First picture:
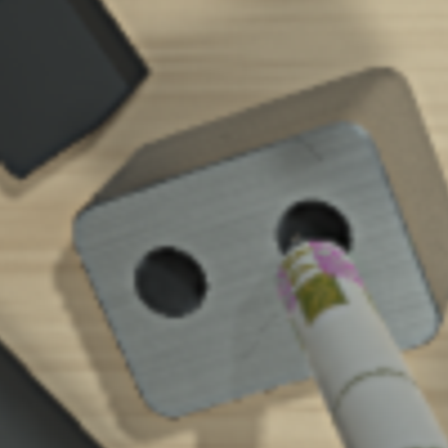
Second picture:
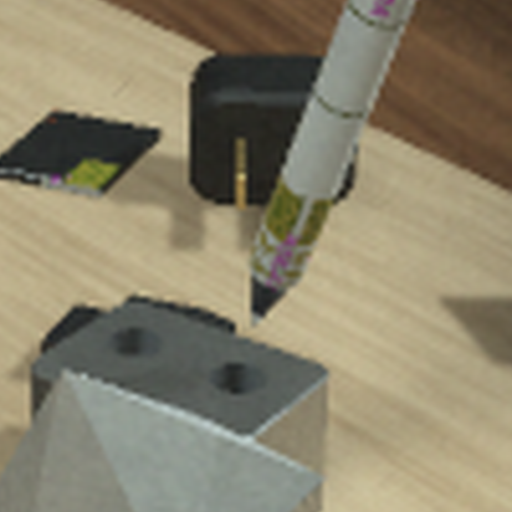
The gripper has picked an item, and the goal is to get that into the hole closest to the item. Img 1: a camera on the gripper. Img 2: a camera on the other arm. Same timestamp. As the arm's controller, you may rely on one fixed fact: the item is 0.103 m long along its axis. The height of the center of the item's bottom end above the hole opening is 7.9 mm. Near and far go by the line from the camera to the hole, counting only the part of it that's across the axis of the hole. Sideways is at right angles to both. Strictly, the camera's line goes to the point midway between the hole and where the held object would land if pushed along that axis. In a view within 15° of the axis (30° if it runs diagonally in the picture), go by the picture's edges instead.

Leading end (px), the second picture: [253, 324]
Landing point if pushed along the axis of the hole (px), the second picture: [251, 373]
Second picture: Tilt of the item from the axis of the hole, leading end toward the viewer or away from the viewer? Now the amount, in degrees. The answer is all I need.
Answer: Away, 17°
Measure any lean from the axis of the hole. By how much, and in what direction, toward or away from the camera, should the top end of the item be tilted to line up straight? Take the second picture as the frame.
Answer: 17° away from the camera
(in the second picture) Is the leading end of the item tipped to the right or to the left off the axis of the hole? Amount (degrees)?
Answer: Left, 14°
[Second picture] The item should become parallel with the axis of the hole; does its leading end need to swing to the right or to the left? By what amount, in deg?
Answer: Right, 14°
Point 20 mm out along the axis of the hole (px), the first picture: [271, 306]
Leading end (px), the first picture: [296, 239]
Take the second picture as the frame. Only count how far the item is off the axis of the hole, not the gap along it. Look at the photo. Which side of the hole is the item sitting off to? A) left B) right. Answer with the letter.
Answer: B
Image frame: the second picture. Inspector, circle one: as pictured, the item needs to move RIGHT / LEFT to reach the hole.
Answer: Left
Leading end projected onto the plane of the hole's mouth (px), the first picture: [312, 214]
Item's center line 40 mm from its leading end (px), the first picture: [369, 392]
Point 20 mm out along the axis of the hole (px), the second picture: [242, 253]
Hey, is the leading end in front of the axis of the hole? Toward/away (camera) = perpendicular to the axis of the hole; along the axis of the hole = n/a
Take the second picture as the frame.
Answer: No
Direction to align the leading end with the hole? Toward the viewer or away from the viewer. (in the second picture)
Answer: Toward
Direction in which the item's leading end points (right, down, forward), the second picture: [-0.24, 0.78, 0.58]
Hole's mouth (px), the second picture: [237, 378]
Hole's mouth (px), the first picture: [314, 236]
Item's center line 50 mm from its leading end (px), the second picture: [356, 64]
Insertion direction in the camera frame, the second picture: [-0.02, 0.95, 0.32]
